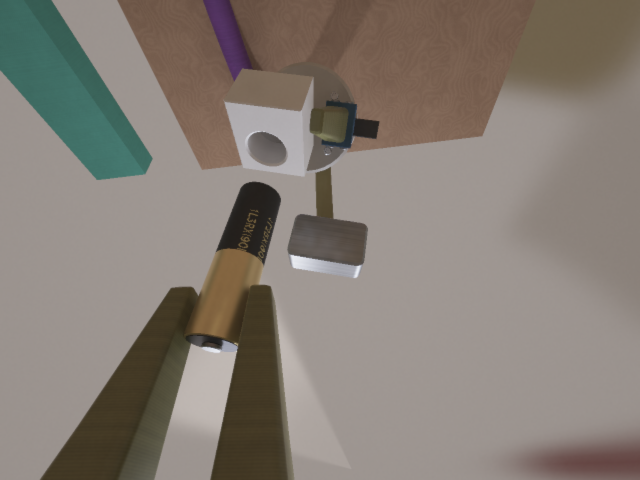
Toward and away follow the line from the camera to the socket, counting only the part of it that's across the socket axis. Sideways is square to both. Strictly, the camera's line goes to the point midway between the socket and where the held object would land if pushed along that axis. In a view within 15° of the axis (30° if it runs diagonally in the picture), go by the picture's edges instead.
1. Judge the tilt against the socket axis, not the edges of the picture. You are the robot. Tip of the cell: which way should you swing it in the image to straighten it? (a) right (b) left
a
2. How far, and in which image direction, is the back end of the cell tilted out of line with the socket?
2° to the right
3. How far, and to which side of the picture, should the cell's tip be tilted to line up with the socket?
2° to the right
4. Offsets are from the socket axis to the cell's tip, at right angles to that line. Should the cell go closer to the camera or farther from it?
Farther
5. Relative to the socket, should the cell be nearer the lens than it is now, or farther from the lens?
Farther
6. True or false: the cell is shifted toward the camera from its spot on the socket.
True
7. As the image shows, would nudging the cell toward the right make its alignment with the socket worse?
Yes
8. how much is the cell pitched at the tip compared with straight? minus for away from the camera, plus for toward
-5°
